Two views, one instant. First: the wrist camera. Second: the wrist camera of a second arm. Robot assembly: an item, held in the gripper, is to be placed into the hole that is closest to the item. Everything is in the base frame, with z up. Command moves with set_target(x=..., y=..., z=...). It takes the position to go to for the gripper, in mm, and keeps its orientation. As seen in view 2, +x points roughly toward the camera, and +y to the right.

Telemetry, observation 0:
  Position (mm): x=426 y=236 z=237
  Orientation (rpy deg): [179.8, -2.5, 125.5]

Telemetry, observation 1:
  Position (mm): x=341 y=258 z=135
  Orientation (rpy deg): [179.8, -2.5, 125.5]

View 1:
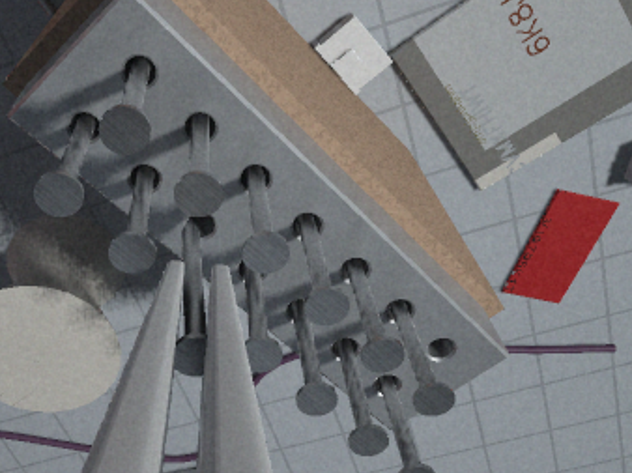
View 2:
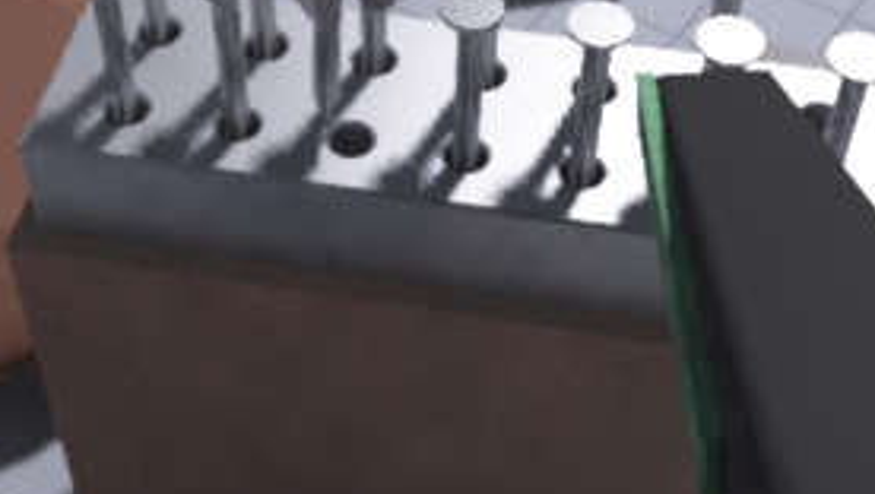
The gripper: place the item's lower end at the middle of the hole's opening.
set_target(x=342, y=261, z=133)
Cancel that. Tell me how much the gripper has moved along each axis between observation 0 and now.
x=-85 y=22 z=-102
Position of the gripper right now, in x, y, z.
x=341 y=258 z=135
